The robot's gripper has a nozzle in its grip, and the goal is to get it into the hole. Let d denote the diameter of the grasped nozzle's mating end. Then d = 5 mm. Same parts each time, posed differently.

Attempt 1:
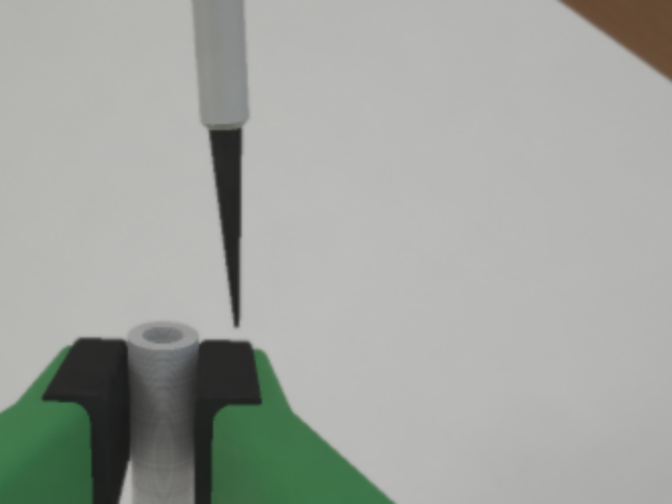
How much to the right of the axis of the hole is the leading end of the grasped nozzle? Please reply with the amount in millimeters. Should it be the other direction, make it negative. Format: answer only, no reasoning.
12
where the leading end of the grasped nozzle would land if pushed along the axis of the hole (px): (236, 342)

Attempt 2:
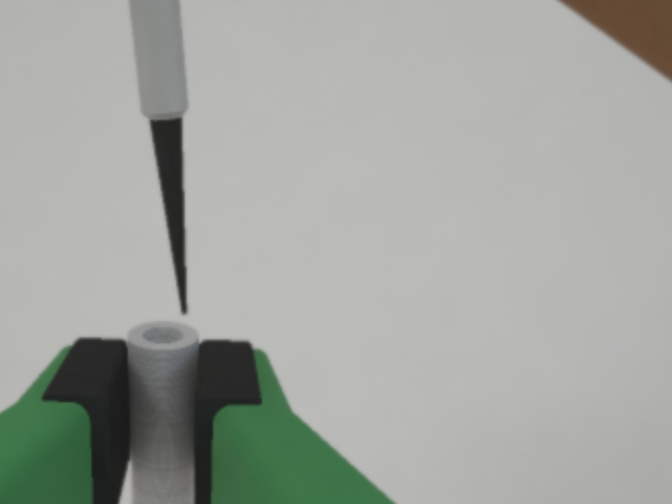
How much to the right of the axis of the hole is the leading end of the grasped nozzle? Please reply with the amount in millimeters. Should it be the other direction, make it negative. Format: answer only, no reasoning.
4
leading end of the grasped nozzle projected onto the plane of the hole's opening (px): (184, 333)

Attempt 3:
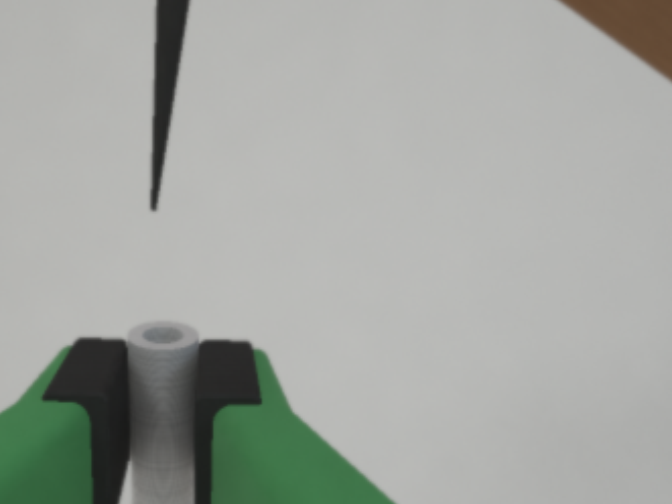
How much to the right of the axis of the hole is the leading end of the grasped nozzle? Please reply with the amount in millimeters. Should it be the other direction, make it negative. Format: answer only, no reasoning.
-1
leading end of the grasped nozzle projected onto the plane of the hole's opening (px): (154, 339)

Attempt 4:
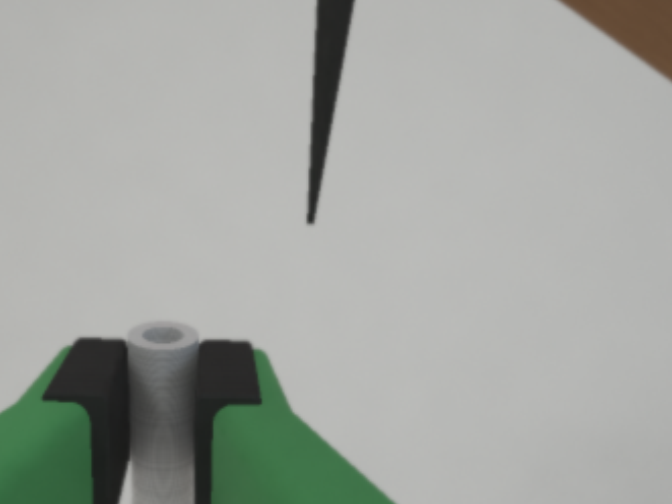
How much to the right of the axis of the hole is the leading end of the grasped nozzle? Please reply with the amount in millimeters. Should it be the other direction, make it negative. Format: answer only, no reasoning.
21
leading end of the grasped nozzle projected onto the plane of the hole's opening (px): (296, 389)
